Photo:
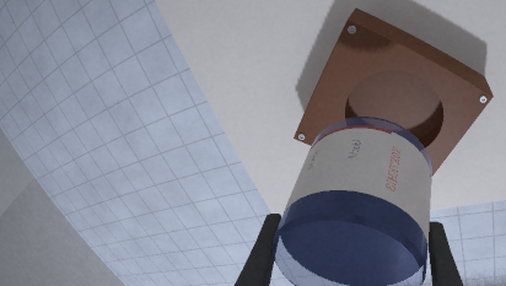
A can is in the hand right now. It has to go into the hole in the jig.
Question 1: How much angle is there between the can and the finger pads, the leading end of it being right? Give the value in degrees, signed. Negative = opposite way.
8
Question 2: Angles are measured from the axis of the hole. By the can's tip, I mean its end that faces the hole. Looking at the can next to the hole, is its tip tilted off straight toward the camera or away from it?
Its tip is tilted off toward the camera.
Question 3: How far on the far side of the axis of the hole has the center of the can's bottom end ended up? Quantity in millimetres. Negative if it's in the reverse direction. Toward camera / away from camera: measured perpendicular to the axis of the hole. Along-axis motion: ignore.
-14.2
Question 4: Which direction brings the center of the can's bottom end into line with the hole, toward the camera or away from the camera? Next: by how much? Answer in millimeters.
Away, 14.2 mm
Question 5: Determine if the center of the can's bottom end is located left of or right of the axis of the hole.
Left
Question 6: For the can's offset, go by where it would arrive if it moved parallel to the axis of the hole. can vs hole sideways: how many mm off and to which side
10.1 mm, left
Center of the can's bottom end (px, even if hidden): (370, 166)
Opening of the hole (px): (394, 116)
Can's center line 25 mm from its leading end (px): (362, 201)
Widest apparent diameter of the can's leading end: 115 px
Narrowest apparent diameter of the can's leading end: 87 px
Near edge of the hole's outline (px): (400, 70)
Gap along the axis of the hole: 86.4 mm
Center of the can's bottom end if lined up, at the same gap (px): (386, 191)
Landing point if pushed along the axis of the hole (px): (382, 96)
